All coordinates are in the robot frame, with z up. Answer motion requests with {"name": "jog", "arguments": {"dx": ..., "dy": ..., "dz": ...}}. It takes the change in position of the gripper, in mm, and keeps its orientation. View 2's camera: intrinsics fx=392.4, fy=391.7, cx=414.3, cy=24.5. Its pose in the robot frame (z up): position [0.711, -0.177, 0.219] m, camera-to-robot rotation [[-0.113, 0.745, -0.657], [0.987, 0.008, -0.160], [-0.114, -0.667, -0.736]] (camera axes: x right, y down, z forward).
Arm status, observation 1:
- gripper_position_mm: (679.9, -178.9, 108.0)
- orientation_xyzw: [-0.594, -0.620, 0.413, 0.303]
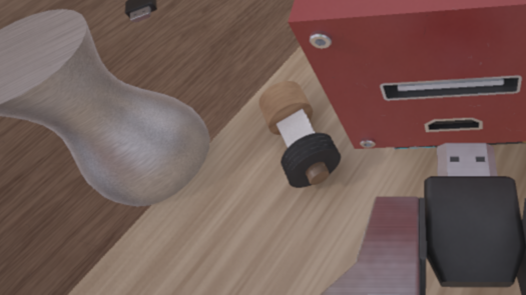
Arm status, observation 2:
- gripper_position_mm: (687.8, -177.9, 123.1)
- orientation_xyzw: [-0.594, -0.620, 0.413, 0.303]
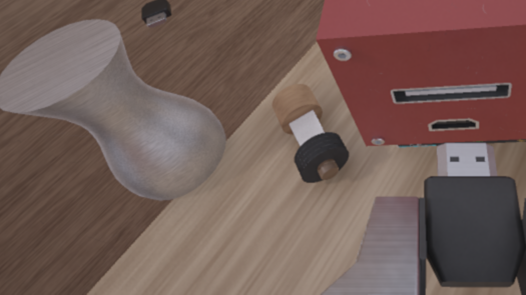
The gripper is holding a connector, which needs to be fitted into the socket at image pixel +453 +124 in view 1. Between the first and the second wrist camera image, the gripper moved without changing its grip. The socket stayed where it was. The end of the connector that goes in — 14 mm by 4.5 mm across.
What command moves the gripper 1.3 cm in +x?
{"name": "jog", "arguments": {"dx": 13.0, "dy": 0.0, "dz": 0.0}}
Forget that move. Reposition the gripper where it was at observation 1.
{"name": "jog", "arguments": {"dx": -7.9, "dy": -1.0, "dz": -15.1}}
